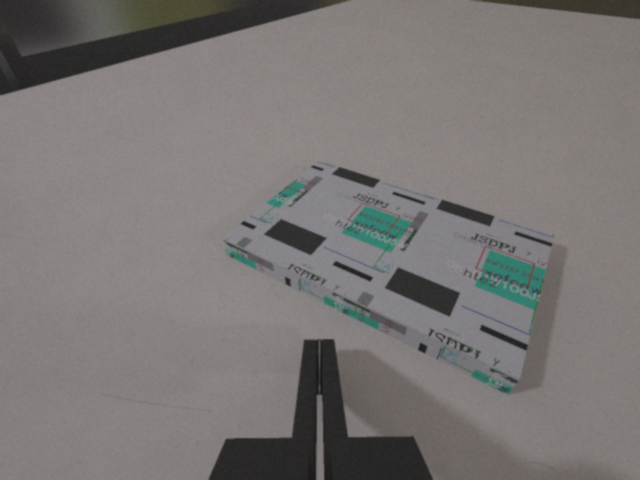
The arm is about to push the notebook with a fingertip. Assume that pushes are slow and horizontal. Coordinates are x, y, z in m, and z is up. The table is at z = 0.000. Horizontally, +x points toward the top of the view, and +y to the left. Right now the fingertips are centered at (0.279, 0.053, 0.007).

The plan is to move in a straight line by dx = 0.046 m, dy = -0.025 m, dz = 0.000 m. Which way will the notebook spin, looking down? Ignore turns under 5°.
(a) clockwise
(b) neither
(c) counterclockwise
b

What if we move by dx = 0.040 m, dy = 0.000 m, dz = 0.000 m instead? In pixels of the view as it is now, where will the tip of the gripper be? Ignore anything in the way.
(319, 279)
